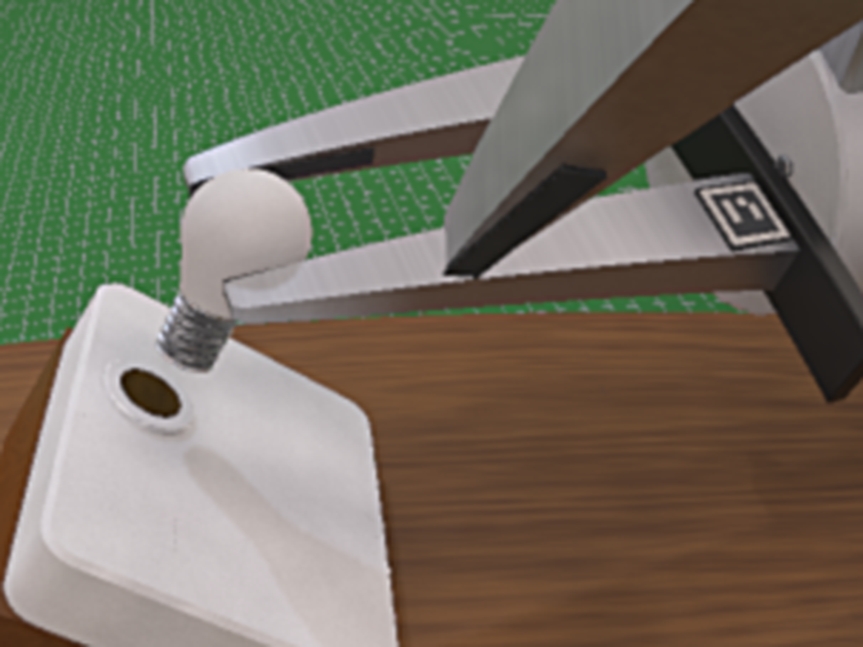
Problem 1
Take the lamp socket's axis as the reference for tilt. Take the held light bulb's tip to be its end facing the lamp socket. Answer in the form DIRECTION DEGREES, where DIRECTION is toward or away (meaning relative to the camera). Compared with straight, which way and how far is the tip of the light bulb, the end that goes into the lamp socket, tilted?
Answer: toward 6.6

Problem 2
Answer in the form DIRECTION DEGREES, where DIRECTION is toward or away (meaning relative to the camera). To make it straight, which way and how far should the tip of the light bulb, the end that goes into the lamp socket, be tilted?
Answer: away 6.6

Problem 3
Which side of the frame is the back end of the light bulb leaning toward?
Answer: Left

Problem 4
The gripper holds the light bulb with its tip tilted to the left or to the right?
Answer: The tip is tilted to the right.

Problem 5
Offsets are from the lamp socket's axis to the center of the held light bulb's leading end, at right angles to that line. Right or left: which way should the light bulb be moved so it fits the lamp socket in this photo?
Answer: left

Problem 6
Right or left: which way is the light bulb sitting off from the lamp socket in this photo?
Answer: right
